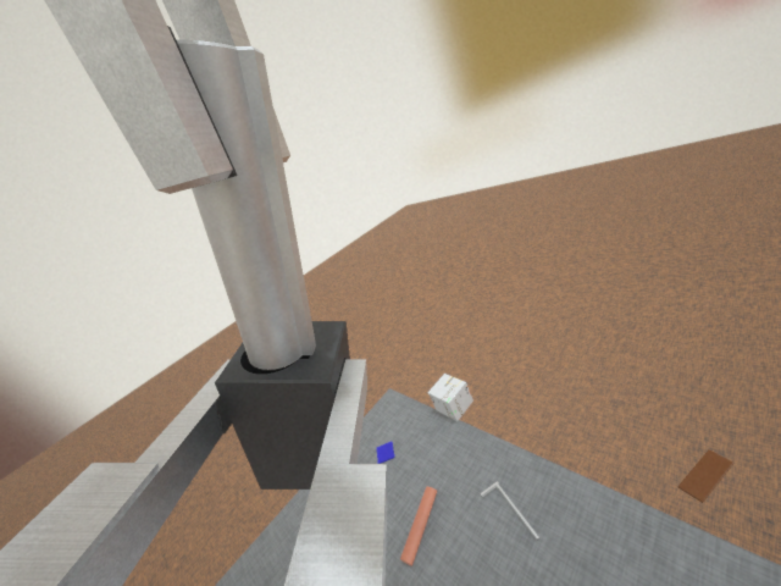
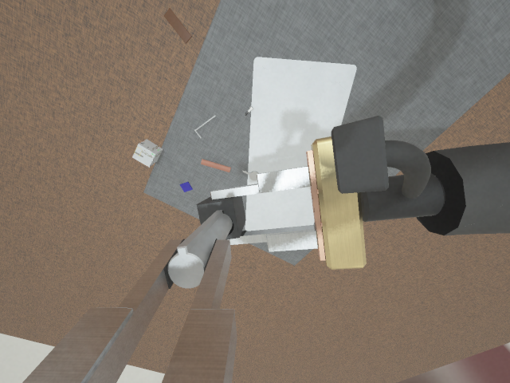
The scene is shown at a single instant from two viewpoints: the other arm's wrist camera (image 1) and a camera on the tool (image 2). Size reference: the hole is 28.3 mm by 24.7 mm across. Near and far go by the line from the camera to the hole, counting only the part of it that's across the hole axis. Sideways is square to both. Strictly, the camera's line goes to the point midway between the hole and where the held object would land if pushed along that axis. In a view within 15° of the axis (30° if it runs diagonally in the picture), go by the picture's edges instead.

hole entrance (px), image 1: (272, 352)
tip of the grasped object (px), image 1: (278, 351)
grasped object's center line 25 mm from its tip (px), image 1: (264, 299)
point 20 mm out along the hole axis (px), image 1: (261, 312)
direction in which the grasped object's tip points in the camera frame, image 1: [0.01, 0.86, 0.51]
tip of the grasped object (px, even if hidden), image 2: (221, 223)
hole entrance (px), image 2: (222, 225)
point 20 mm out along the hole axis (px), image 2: (218, 231)
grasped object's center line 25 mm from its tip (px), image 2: (216, 231)
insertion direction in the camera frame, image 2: [0.04, -0.15, 0.99]
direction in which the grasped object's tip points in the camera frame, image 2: [0.04, -0.15, 0.99]
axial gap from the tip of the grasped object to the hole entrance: 0.6 mm
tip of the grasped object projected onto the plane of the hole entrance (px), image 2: (222, 223)
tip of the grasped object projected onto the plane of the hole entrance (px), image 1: (278, 352)
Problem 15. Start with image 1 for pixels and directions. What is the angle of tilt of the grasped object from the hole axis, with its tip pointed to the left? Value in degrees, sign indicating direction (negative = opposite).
0
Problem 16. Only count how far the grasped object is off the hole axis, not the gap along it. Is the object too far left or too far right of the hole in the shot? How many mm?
Right, 2.3 mm
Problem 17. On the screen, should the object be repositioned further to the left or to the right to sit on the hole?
It should be repositioned further to the left.
